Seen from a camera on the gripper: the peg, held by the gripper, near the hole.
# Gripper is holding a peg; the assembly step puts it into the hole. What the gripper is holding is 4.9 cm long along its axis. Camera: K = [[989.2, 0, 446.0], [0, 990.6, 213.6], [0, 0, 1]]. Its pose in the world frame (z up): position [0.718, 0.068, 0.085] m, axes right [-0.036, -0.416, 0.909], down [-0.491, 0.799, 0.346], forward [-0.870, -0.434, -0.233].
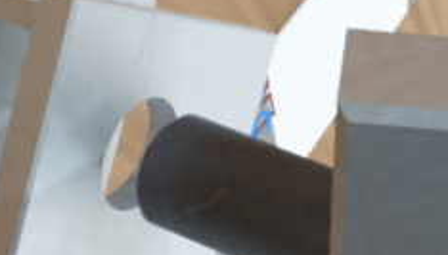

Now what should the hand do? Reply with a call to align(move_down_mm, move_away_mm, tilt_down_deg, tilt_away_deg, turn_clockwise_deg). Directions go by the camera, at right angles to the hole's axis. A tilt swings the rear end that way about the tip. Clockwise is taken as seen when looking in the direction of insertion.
align(-0.2, 0.2, 0, 0, 0)
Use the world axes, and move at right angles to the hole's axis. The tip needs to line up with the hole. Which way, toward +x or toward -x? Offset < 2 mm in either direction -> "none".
none
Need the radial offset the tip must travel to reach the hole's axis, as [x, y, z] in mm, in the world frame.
[-0.1, -0.2, 0.0]
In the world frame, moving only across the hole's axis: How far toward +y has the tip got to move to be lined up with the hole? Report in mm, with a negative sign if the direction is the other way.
0
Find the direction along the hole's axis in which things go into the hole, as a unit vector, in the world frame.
[0.00, 0.00, -1.00]
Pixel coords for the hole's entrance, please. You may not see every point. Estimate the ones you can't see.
[141, 154]
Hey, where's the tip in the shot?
[167, 166]
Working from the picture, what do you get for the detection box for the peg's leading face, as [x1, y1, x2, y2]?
[136, 120, 195, 212]
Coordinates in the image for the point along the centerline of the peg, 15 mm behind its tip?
[281, 212]
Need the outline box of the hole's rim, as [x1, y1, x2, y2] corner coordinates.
[101, 97, 177, 211]
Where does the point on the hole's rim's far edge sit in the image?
[169, 165]
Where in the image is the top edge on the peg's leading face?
[186, 121]
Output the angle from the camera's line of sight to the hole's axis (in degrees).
59
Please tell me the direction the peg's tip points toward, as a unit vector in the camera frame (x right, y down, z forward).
[-0.91, -0.35, 0.24]
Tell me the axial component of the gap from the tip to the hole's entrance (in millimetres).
4
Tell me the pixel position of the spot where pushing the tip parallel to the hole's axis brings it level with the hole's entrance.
[140, 155]
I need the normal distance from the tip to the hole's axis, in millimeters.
0
